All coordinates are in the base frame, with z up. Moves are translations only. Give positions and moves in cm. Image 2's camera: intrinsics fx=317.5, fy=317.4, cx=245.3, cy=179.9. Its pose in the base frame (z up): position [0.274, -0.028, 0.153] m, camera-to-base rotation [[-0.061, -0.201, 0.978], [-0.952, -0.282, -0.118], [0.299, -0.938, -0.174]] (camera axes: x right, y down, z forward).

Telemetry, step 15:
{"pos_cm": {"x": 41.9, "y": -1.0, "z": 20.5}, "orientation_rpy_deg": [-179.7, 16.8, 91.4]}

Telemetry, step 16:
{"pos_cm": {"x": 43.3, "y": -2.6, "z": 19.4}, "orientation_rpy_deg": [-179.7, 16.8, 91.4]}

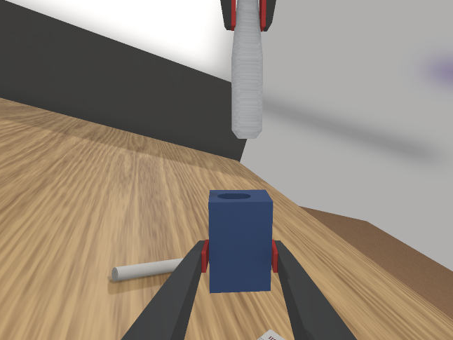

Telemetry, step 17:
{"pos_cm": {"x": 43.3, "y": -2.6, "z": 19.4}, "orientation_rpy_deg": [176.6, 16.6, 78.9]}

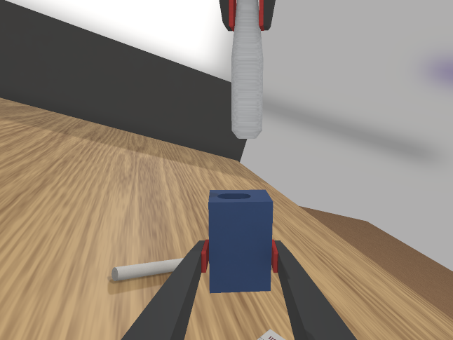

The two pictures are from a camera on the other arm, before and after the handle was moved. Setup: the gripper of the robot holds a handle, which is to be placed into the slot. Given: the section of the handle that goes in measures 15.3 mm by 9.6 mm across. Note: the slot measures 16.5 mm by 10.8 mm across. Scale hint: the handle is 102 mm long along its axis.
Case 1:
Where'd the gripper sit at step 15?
{"x": 41.9, "y": -1.0, "z": 20.5}
